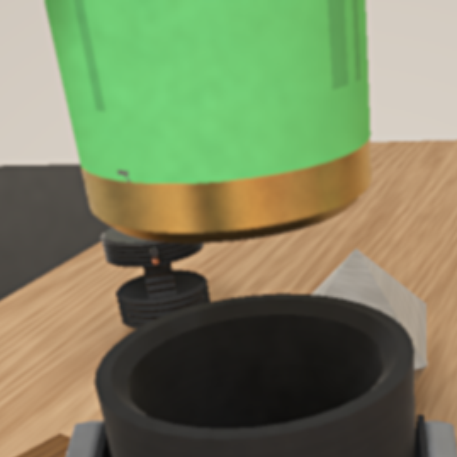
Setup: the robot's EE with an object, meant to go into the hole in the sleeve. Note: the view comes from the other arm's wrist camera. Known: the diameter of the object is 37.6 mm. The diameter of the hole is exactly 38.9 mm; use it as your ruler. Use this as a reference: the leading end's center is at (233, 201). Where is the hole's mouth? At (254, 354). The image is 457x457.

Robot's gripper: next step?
It's lined up and straight, so slide it straight in.
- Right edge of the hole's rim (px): (381, 339)
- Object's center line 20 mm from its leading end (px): (213, 37)
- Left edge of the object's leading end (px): (109, 214)
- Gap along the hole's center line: 2.29 cm
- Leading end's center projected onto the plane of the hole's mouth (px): (253, 354)
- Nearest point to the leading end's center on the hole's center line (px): (235, 202)
